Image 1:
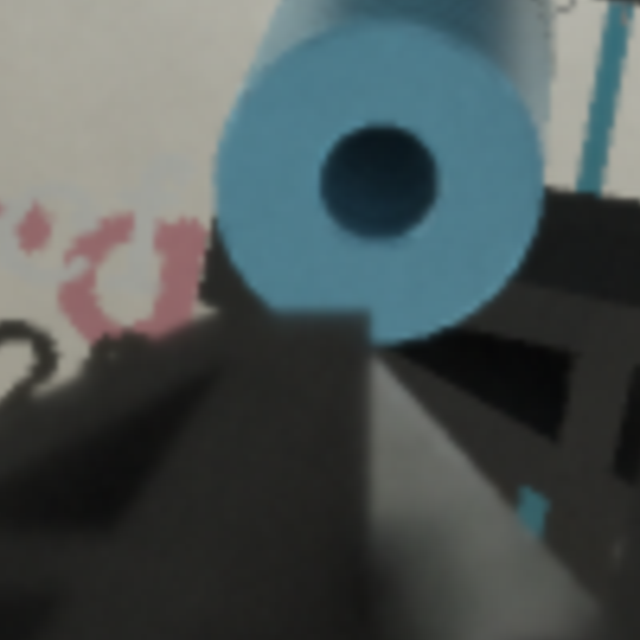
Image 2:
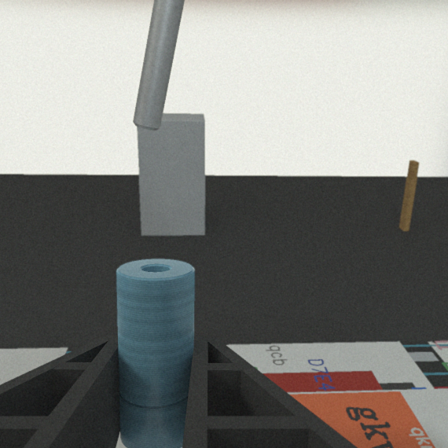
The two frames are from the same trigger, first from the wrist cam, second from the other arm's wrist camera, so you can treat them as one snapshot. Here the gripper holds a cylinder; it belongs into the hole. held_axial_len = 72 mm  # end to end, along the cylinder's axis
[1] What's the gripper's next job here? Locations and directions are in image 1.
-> Swing the cylinder's tail end 8.4 deg left and 10.3 deg down in the image, pivoting on its tip. Shift the cylinder 1 mm right and 2 mm up in the image. Then slide it straight in.
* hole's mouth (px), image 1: [378, 184]
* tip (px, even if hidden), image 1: [313, 389]
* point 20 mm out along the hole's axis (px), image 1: [350, 300]
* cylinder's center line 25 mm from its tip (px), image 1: [366, 467]
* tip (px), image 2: [146, 127]
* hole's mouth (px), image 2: [156, 267]
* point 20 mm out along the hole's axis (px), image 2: [155, 166]
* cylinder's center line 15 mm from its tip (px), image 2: [161, 44]
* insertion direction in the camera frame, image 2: [-0.02, 0.98, 0.19]
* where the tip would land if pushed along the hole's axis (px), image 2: [147, 266]
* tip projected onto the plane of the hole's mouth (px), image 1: [358, 218]
